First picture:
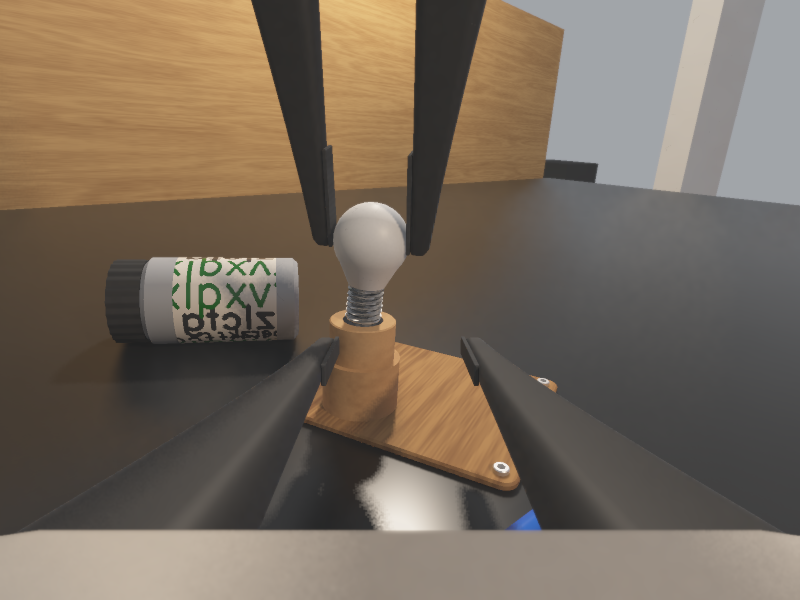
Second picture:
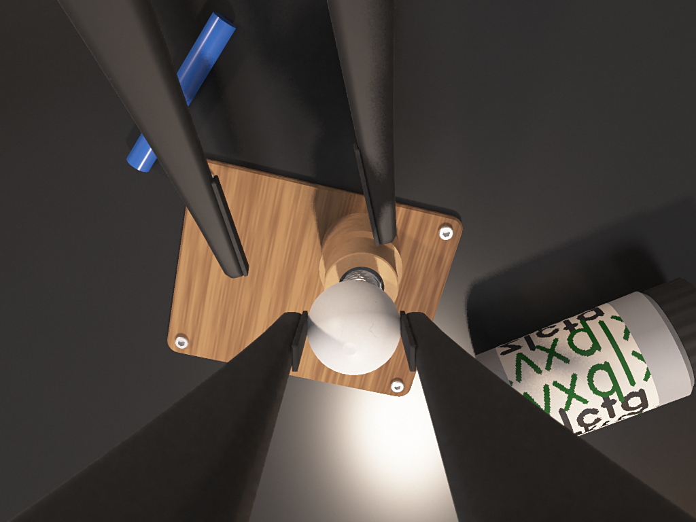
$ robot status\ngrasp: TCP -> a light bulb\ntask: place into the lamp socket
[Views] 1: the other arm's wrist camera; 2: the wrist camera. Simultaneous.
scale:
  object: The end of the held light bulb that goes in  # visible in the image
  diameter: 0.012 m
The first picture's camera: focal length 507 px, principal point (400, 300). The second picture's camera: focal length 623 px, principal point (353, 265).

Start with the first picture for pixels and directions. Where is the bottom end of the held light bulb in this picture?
(362, 317)
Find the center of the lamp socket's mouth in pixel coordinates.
(363, 319)
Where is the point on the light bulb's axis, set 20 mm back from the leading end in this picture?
(369, 260)
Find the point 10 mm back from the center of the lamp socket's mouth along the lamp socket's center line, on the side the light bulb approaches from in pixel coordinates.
(364, 290)
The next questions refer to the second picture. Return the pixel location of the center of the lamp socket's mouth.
(361, 287)
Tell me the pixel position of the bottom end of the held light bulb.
(361, 288)
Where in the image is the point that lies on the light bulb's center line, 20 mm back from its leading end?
(355, 316)
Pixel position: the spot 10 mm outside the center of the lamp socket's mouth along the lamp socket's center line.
(361, 303)
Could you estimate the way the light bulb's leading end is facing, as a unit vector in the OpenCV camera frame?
[0.08, -0.34, 0.94]
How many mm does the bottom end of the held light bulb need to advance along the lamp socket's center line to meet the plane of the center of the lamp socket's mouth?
1 mm
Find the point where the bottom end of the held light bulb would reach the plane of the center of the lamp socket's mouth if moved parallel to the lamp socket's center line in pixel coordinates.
(361, 287)
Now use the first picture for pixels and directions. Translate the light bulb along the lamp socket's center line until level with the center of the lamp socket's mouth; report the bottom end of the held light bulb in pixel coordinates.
(362, 319)
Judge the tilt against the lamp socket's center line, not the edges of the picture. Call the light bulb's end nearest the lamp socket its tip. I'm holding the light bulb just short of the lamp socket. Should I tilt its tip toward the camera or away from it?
Toward the camera.
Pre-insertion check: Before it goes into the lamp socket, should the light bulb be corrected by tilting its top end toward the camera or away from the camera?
Its top end should be tilted 4° away from the camera.
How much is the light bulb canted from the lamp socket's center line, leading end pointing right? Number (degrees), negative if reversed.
-4
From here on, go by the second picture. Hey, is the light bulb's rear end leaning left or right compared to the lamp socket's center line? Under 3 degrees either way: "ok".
left
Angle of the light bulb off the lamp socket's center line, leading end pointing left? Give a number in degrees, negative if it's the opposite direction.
-5
